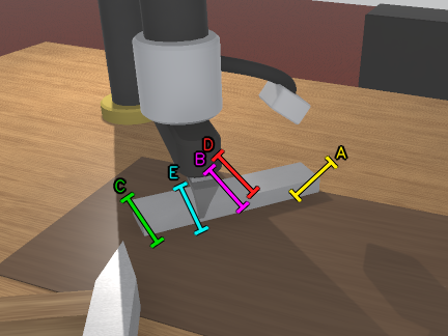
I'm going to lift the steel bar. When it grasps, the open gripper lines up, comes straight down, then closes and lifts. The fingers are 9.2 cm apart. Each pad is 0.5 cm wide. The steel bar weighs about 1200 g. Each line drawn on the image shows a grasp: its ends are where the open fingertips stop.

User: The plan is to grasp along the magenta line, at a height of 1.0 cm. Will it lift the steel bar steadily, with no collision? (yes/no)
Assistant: yes
